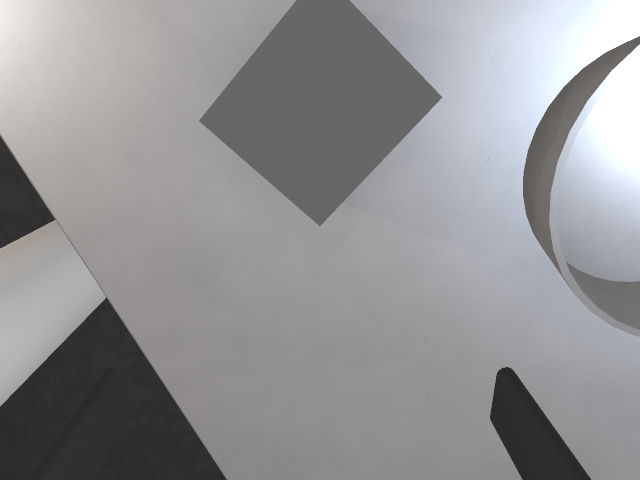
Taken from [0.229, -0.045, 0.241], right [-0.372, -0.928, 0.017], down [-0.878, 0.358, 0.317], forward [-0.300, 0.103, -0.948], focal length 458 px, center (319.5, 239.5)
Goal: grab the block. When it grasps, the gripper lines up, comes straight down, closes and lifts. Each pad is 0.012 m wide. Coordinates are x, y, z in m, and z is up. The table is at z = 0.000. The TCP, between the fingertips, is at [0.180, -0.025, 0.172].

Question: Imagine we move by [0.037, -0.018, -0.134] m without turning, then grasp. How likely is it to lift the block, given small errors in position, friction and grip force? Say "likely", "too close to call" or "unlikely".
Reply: unlikely

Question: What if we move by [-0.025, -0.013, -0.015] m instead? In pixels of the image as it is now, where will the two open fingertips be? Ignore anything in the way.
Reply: [259, 423] and [554, 422]

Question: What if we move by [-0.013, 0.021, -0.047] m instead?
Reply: [146, 352] and [375, 352]
